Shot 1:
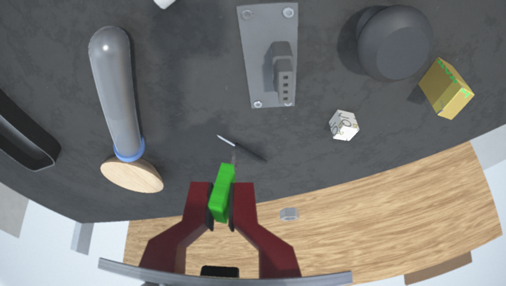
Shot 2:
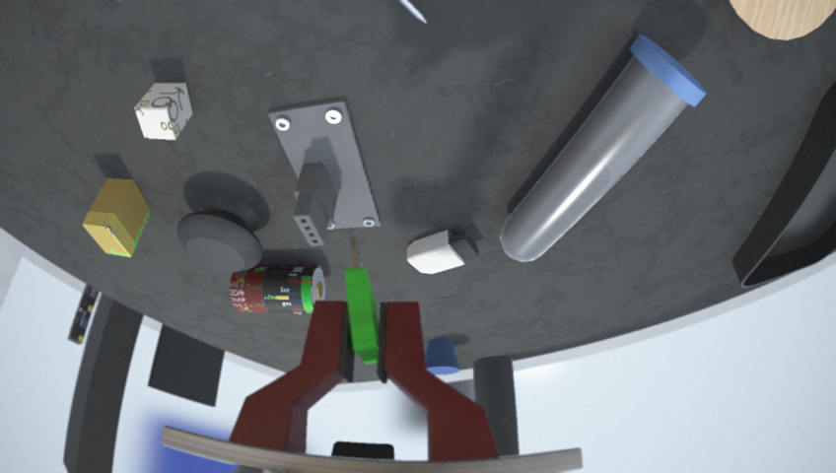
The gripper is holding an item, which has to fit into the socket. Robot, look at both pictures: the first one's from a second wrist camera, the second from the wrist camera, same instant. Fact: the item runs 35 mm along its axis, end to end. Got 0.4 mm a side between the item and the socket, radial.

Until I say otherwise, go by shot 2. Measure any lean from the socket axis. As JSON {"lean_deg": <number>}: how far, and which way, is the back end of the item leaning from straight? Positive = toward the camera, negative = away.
{"lean_deg": -2}
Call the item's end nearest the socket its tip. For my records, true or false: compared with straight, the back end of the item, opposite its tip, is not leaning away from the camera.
False
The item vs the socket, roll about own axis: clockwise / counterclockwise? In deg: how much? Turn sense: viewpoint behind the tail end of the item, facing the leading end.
5° clockwise
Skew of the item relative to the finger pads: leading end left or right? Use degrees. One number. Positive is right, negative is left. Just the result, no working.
-11
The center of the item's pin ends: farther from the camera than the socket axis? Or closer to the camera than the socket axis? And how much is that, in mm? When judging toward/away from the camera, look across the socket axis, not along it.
34 mm closer
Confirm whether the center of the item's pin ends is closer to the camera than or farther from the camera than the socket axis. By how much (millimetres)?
34 mm closer
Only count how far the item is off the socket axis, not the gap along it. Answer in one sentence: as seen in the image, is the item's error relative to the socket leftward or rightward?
Its error is rightward.
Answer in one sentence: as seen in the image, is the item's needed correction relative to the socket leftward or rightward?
Its needed correction is leftward.
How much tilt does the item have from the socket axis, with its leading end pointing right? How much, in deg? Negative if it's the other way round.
-12
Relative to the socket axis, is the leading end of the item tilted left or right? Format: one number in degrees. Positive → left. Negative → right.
12
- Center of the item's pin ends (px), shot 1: (234, 157)
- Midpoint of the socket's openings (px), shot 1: (285, 88)
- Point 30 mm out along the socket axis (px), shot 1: (292, 133)
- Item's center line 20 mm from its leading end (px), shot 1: (225, 188)
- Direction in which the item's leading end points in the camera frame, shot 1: [0.18, -0.75, 0.63]
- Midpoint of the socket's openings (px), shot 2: (309, 231)
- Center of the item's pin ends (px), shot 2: (356, 249)
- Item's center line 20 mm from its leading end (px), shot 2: (363, 307)
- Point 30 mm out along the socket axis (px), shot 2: (297, 293)
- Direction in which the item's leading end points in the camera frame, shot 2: [-0.18, -0.85, 0.49]
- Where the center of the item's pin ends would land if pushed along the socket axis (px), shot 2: (363, 188)
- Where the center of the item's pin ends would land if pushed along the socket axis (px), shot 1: (236, 121)
